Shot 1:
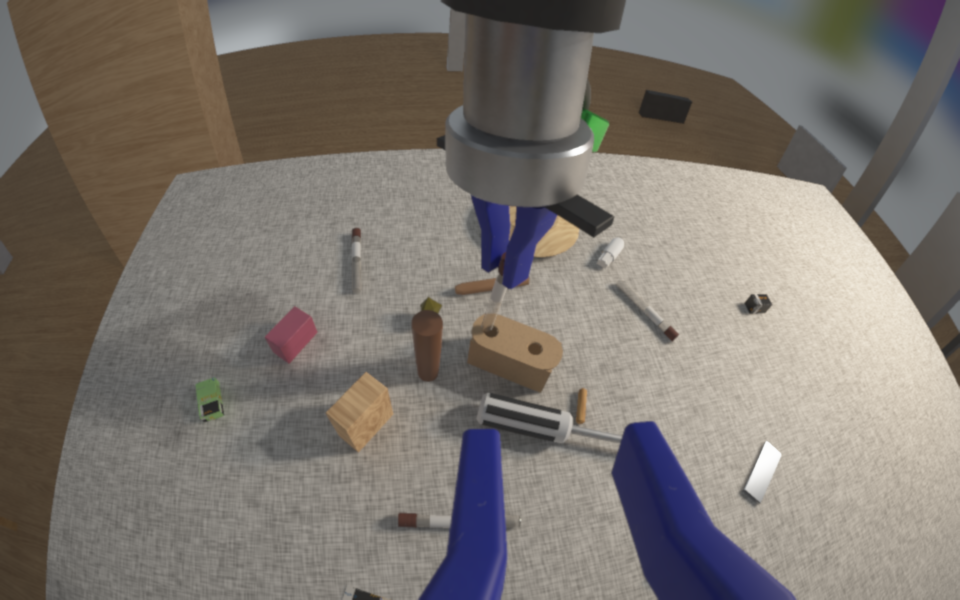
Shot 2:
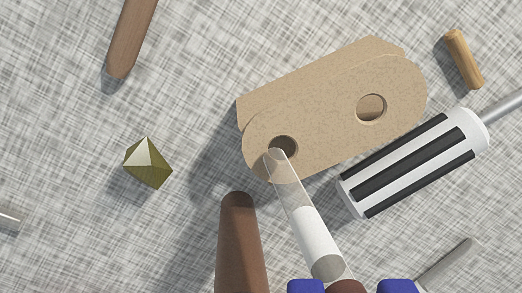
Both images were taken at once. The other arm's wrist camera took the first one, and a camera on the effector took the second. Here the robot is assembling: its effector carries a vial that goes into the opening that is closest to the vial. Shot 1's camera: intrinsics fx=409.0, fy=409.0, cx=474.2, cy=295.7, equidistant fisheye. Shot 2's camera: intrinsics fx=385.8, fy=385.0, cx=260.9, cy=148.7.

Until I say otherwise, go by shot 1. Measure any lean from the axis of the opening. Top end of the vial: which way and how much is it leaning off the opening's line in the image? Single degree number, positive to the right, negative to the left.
4°
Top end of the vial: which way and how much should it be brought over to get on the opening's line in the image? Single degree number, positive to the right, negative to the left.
-4°
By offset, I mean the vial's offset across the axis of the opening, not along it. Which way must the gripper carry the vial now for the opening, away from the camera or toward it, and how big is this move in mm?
Toward the camera, 1.0 mm.
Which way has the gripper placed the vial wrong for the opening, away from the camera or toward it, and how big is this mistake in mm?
Away from the camera, 1.0 mm.
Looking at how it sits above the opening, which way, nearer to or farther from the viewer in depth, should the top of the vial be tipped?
Away from the viewer
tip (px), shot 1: (486, 327)
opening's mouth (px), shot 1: (490, 331)
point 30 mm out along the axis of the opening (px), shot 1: (495, 307)
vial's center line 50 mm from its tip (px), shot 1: (499, 289)
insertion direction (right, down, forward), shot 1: [-0.09, 0.63, 0.77]
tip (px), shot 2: (273, 156)
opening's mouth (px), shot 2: (282, 149)
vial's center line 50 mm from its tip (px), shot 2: (314, 240)
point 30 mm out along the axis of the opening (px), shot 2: (295, 190)
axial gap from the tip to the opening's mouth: 0.0024 m
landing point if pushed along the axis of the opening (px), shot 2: (272, 153)
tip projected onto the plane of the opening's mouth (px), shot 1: (486, 329)
